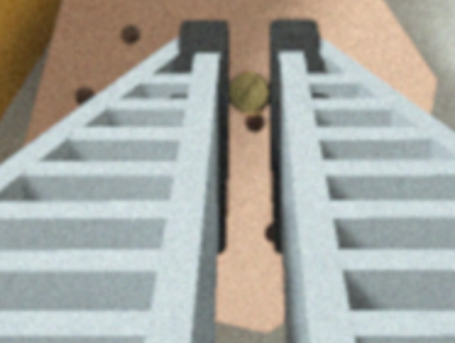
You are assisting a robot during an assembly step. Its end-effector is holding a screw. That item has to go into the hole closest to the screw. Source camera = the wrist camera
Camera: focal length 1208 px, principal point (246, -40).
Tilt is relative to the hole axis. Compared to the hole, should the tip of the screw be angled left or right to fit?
Left.

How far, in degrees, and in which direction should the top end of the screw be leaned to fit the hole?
3.1° to the right

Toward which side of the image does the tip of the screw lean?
Right

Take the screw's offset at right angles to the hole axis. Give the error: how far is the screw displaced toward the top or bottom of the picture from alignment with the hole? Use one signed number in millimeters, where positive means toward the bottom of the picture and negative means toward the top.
-0.6 mm

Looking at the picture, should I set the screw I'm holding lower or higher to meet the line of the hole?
lower
